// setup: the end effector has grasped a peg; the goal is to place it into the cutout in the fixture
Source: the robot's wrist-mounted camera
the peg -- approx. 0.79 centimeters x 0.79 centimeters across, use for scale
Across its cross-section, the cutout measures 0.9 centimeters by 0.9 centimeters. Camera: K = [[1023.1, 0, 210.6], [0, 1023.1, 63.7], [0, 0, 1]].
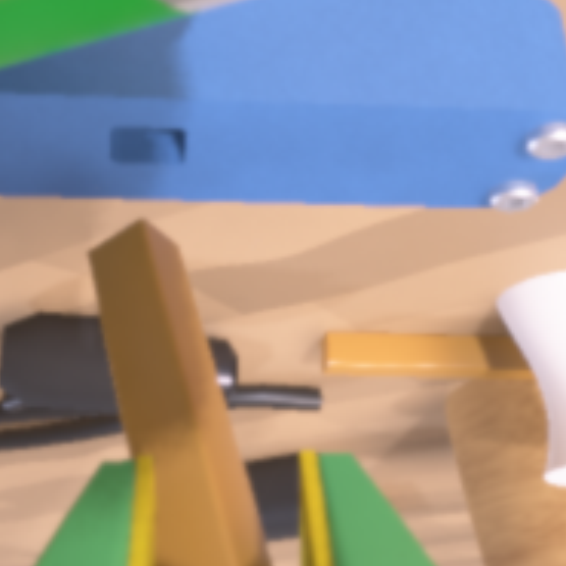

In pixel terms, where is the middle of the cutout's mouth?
[148, 146]

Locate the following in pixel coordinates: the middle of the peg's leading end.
[133, 248]

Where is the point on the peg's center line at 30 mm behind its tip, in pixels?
[198, 506]

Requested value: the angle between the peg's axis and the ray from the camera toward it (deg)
52°

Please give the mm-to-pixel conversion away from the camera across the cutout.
4.0

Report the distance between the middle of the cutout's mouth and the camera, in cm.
12.1 cm

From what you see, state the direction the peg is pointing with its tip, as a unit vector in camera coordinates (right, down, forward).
[-0.25, -0.64, 0.72]

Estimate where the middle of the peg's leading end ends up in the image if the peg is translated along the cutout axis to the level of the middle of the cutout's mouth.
[137, 146]

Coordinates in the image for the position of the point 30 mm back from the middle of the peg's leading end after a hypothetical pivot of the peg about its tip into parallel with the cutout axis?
[121, 543]

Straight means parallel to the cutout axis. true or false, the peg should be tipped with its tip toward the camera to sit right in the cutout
true

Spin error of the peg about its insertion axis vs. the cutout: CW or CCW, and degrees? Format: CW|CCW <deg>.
CCW 34

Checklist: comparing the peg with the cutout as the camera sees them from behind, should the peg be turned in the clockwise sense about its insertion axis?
Yes

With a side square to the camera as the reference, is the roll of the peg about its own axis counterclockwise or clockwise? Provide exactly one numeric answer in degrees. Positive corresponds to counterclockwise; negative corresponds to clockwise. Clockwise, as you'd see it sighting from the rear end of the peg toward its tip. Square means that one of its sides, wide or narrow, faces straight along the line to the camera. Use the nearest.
26
